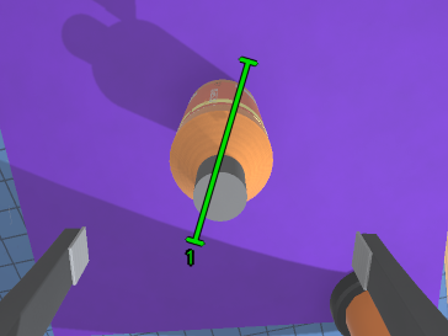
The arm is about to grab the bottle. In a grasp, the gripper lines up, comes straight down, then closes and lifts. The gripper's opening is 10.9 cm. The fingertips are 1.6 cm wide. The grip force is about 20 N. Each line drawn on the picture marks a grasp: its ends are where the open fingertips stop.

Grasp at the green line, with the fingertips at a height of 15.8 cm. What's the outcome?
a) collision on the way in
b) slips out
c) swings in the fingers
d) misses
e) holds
e
